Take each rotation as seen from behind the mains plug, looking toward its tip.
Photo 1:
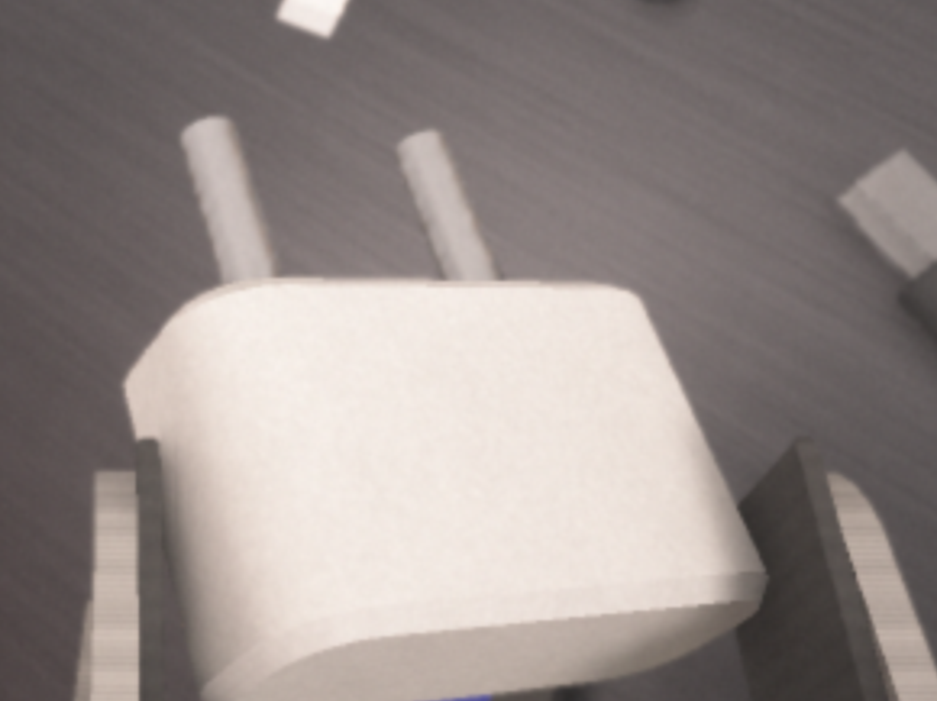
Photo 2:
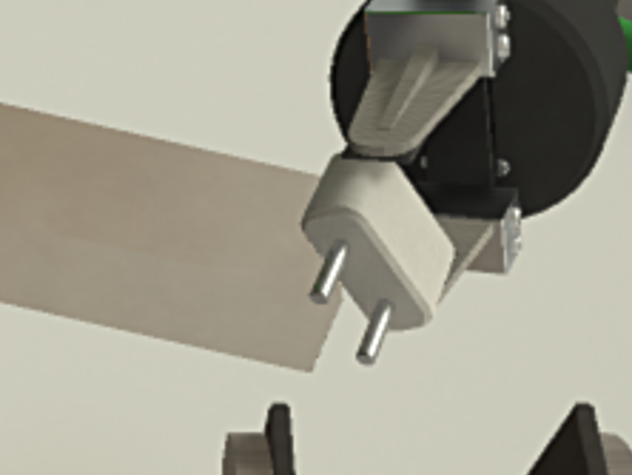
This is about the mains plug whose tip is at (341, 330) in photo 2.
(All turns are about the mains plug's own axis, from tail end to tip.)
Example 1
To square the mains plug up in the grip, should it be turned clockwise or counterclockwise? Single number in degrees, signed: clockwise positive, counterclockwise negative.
-22
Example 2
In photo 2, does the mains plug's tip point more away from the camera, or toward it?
Toward
